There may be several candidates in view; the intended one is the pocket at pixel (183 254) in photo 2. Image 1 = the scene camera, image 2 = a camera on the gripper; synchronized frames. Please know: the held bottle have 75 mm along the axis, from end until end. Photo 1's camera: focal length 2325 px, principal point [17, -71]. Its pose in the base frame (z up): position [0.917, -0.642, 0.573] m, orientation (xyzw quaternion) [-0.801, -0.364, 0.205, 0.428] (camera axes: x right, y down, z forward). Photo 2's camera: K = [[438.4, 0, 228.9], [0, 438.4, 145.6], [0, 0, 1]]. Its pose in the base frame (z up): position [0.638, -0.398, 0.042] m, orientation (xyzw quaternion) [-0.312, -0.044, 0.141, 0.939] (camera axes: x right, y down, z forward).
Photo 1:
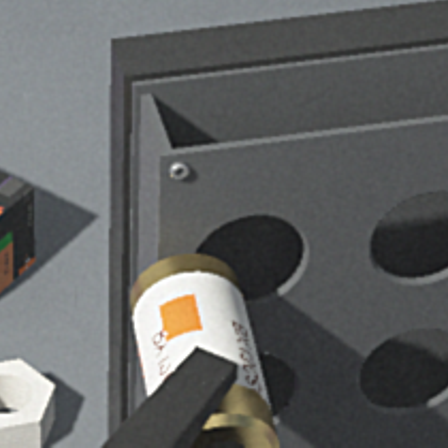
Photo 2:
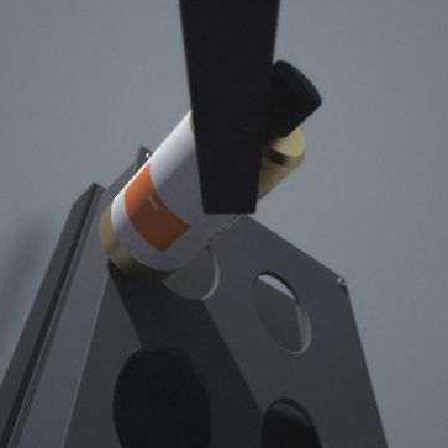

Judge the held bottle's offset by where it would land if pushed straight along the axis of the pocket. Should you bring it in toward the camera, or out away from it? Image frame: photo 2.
Out away from it
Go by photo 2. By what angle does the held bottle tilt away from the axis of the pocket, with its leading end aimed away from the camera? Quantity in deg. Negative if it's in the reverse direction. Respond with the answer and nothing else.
4
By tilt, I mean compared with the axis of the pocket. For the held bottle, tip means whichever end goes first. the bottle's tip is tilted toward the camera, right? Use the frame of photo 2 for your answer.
no
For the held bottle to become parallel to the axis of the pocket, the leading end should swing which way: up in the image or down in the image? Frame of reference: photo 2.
up
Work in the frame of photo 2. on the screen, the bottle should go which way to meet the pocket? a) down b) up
a
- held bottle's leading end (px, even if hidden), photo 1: [183, 289]
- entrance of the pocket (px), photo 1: [249, 262]
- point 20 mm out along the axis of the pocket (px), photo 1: [268, 311]
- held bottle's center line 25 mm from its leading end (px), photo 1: [198, 354]
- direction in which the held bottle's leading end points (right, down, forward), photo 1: [-0.10, -0.57, 0.82]
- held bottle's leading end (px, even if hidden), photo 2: [139, 241]
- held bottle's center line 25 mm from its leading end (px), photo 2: [183, 198]
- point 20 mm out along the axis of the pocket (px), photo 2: [221, 225]
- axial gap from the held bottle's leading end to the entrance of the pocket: 1 mm
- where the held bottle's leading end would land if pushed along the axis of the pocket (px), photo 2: [137, 243]
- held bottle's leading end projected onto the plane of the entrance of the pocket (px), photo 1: [182, 286]
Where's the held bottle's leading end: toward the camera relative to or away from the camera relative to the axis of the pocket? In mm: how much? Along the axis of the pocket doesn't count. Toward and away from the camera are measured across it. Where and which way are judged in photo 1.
0 mm
